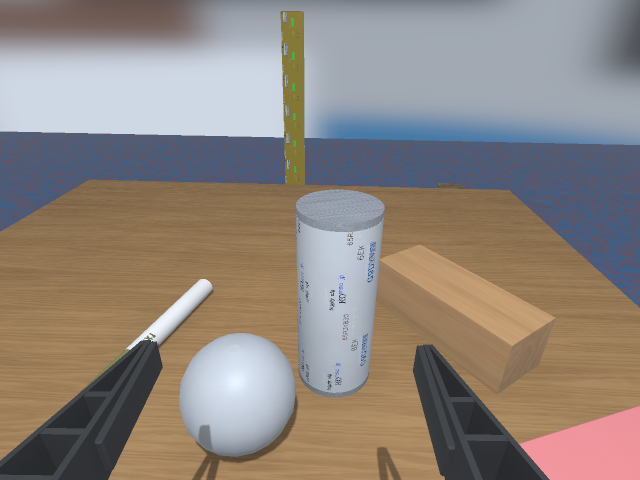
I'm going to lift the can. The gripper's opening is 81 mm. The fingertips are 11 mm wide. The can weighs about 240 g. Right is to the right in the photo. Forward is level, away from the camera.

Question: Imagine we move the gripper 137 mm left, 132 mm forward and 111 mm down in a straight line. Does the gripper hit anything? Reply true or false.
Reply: true
